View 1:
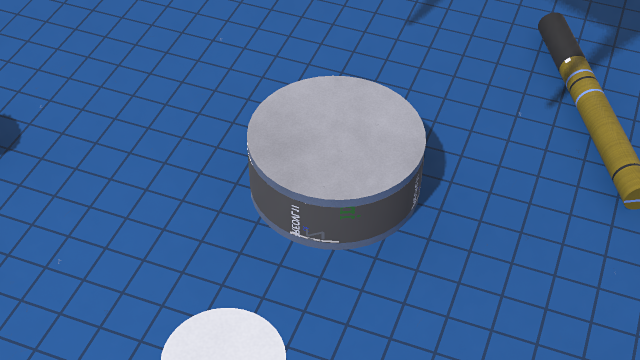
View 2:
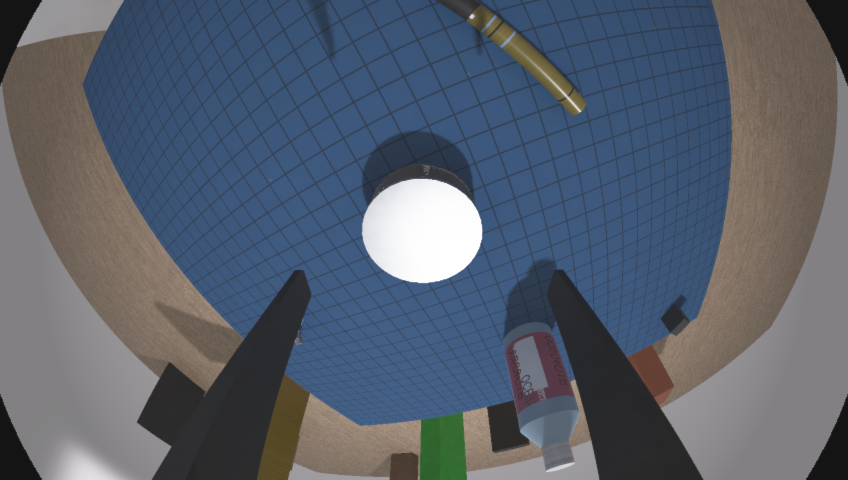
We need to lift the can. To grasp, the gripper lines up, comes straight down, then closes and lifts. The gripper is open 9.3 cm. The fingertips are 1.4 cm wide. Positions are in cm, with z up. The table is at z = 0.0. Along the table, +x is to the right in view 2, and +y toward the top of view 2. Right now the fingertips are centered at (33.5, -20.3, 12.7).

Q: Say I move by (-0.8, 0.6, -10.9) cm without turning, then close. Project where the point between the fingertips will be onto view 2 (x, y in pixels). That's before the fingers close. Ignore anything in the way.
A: (417, 172)

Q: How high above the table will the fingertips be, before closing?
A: 1.8 cm

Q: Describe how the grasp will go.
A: A finger catches its edge, and pushes it aside.

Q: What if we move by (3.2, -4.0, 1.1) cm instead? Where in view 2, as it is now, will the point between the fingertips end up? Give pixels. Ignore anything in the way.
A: (501, 367)

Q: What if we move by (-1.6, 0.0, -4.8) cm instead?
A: (397, 221)
